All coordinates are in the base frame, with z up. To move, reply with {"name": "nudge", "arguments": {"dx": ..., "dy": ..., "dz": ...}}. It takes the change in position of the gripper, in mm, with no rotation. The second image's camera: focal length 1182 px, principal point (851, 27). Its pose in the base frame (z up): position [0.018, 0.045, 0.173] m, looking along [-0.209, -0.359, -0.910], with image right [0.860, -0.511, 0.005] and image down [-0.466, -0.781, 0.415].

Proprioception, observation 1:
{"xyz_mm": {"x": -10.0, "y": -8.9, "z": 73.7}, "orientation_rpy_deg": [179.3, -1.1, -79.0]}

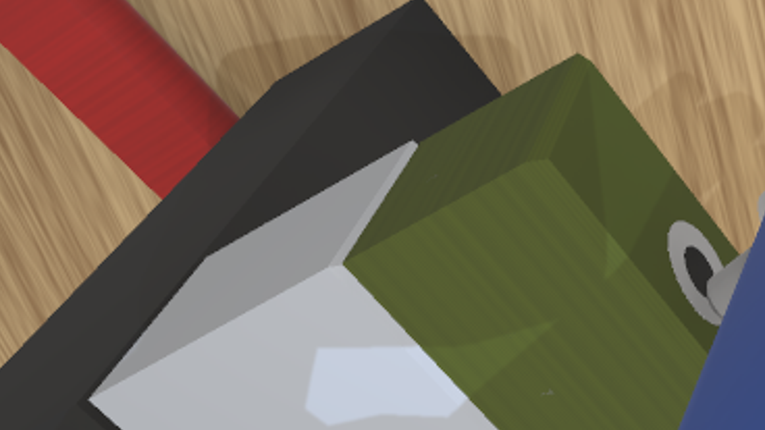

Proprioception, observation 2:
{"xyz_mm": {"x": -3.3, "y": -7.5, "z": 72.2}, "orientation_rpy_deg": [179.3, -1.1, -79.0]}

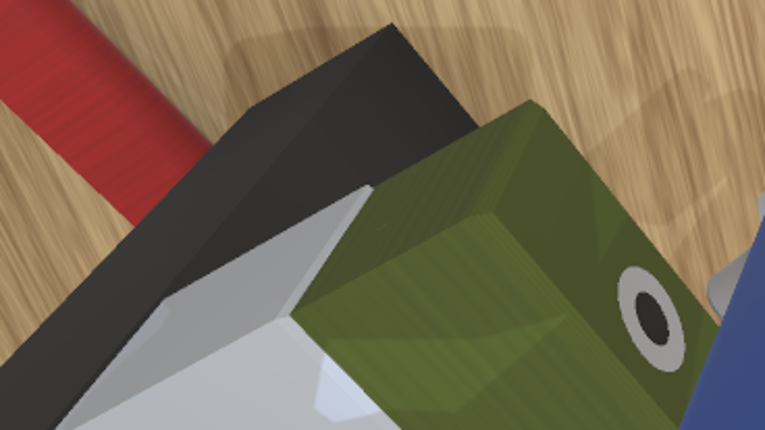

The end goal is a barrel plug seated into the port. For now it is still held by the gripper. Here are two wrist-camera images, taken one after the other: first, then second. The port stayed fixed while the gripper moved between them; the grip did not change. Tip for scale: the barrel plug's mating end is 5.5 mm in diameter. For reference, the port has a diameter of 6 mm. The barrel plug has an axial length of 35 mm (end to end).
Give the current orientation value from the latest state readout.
[179.3, -1.1, -79.0]

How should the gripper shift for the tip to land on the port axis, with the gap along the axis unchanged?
{"name": "nudge", "arguments": {"dx": 0.0, "dy": 0.9, "dz": -2.1}}

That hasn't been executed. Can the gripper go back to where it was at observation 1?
{"name": "nudge", "arguments": {"dx": -6.7, "dy": -1.4, "dz": 1.5}}
